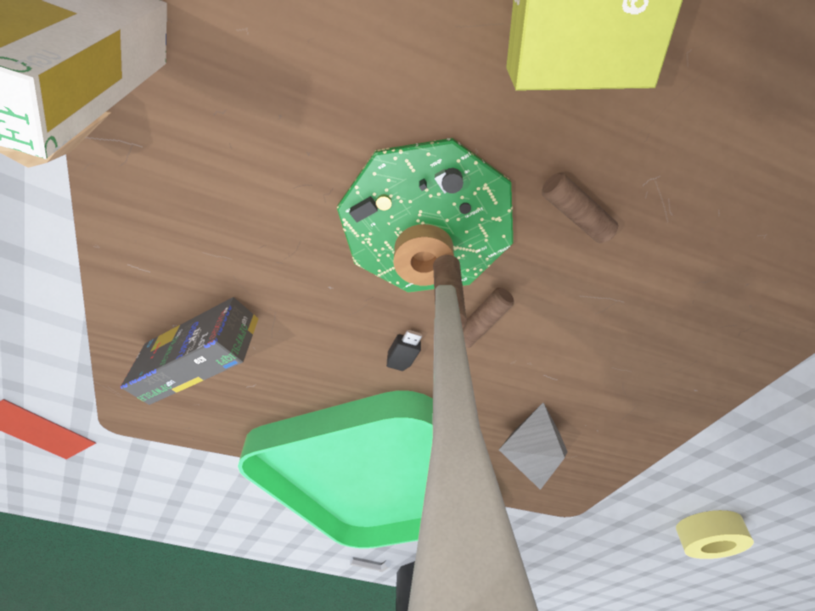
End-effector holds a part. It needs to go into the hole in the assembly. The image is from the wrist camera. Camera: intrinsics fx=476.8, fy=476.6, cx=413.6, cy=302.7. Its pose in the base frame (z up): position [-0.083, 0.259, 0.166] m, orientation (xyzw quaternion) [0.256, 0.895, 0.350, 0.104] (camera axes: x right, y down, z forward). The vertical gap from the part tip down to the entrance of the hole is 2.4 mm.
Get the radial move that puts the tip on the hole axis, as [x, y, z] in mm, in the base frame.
[8.2, -3.7, 0.0]

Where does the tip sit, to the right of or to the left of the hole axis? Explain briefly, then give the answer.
Tip at (446, 263), hole at (424, 262)
Gap along the axis ≈ 2.4 mm
Pushed straight in, it lands at (446, 260)
Its miss has a component of 22.3 px to the right
Scale that way ≈ 2.47 px/mm
Offset = 22.3 / 2.47 = 9.0 mm
=> Right

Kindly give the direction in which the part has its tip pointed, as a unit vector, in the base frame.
[0.01, 0.00, -1.00]

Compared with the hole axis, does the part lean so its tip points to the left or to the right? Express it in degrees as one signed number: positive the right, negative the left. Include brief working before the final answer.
Tip at (446, 263)
10 mm back along its center line: (447, 279)
If it were straight, that would be at (447, 279)
The difference has a component of 0.2 px to the right
At about 2.61 px/mm, that's 0.2 / 2.61 = 0.1 mm
Its rear end leans asin(0.1 / 10) = 1° that way, so its tip points to the left
=> -1

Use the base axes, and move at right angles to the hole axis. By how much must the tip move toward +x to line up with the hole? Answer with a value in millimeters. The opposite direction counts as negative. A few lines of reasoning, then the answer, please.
Move to the right ≈ -9.0 mm, along [-0.88, 0.48, 0.00]
Move away from the viewer ≈ 0.7 mm, along [0.48, 0.88, 0.00]
x: -9.0 × -0.88 + 0.7 × 0.48 = 8.3 mm
=> 8.3

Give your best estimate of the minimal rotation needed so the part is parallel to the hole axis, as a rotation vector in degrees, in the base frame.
[0, 1, 0]
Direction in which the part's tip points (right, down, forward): [0.00, -0.67, 0.74]
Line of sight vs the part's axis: 38 deg
